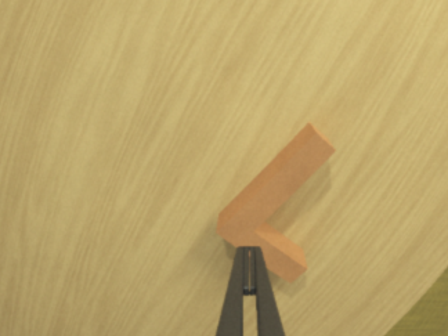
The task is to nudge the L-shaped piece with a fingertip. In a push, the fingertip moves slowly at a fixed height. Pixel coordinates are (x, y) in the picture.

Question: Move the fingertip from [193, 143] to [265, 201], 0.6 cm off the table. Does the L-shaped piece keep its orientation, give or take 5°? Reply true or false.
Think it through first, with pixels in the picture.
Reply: In the picture, it goes mostly right.
The center of mass is at [272, 209].
The push's line passes through the center of mass.
Pushing right, through the center of mass, slides it with almost no turn.
Answer: true
